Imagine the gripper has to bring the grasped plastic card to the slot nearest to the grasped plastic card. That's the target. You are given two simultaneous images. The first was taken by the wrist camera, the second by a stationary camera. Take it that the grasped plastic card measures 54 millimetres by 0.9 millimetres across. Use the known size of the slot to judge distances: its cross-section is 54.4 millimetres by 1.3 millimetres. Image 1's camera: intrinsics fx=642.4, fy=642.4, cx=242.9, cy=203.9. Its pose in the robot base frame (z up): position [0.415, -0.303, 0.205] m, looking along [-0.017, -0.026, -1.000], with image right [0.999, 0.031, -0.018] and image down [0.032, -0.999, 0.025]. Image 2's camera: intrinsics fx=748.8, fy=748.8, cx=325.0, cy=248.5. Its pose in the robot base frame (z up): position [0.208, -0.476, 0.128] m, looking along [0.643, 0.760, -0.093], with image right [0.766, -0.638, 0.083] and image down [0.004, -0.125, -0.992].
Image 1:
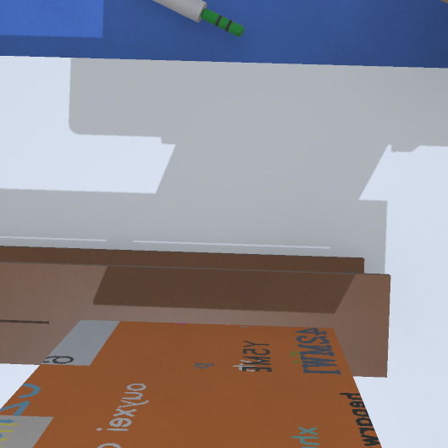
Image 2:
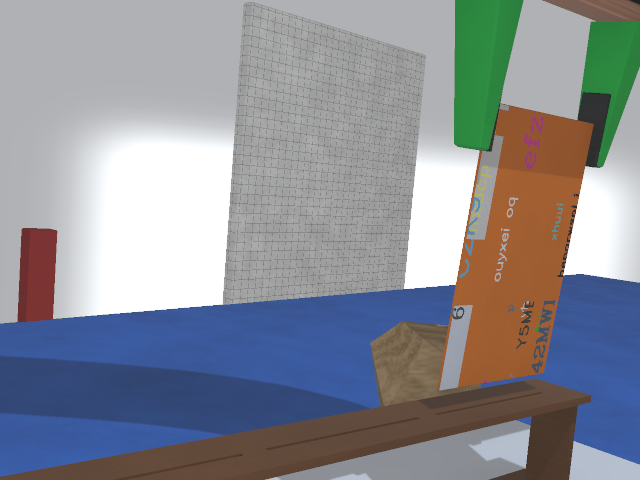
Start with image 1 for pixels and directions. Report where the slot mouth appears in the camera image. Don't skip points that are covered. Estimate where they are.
(201, 326)
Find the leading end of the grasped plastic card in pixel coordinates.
(206, 325)
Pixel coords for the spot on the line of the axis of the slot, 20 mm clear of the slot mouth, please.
(192, 348)
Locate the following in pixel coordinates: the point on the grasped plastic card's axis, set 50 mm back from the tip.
(181, 436)
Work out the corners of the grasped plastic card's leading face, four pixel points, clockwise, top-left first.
(87, 319), (326, 327), (326, 331), (87, 323)
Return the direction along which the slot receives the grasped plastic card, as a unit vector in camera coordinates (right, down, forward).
[0.02, -0.02, 1.00]
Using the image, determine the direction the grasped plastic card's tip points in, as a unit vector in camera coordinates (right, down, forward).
[0.01, -0.12, 0.99]
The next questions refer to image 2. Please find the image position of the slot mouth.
(492, 402)
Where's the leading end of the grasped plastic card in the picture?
(494, 381)
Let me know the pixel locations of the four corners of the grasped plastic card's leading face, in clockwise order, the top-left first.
(440, 389), (539, 373), (541, 374), (442, 390)
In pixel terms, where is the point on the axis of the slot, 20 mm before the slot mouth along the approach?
(499, 341)
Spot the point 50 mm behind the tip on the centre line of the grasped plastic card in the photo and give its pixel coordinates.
(523, 229)
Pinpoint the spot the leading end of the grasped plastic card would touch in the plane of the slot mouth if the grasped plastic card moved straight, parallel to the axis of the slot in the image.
(491, 400)
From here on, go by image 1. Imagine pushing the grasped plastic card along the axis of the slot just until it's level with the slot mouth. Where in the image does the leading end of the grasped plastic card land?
(208, 319)
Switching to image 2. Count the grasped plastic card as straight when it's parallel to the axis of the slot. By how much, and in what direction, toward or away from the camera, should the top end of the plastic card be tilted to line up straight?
3° away from the camera
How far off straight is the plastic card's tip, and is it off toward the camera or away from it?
3°, away from the camera
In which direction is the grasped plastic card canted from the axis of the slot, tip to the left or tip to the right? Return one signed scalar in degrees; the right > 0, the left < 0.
-4
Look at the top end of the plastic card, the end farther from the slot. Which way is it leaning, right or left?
Right
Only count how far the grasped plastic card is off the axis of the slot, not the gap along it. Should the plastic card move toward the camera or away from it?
toward
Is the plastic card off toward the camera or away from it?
away
